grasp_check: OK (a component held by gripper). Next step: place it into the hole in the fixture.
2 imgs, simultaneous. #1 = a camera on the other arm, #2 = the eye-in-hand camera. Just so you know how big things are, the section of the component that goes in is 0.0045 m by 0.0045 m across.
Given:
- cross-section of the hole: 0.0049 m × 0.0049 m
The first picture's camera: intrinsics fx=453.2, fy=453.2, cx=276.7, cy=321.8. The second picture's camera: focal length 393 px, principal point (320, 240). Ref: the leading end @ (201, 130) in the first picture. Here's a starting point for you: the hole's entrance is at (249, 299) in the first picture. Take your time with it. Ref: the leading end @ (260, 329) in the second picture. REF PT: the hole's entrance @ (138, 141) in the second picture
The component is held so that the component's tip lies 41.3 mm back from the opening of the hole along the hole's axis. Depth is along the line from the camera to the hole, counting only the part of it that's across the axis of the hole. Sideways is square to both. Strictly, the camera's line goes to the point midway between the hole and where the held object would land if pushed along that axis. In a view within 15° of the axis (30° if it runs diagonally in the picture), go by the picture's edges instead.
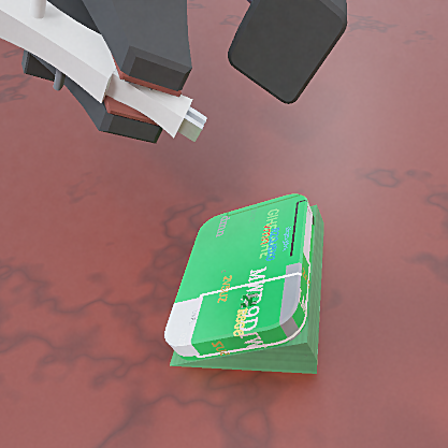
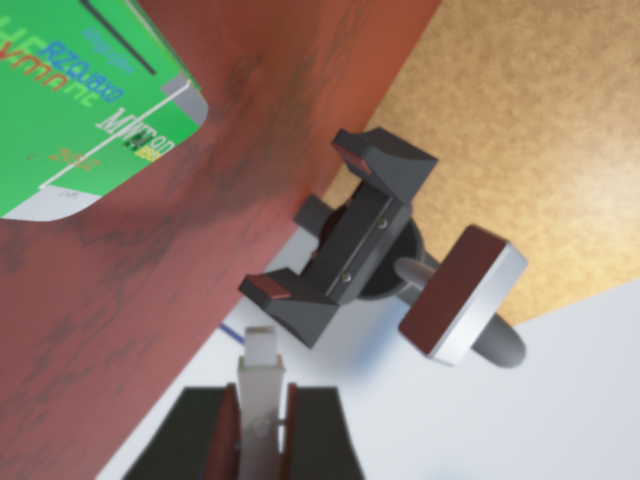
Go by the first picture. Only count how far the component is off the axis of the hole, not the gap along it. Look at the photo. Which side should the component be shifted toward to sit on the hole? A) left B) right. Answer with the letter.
A

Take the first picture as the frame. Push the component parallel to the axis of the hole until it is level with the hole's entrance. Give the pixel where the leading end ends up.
(267, 255)

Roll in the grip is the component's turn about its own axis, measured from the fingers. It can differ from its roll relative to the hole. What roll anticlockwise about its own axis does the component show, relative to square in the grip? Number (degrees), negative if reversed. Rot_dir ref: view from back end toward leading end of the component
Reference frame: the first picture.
-9

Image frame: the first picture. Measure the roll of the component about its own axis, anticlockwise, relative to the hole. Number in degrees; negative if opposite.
-9

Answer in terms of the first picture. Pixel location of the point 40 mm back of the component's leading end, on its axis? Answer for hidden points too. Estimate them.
(30, 21)

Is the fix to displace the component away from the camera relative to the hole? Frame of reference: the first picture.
No

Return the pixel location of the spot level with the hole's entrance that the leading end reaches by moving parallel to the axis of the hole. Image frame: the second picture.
(100, 96)

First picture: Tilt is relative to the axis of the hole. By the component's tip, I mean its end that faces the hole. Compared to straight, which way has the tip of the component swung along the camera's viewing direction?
Toward the camera

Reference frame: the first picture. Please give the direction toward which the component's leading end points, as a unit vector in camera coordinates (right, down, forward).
[0.83, 0.41, 0.37]

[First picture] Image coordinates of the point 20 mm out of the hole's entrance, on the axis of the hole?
(216, 246)

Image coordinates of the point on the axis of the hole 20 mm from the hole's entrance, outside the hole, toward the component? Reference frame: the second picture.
(197, 227)

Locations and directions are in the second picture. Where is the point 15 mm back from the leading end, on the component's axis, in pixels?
(260, 433)
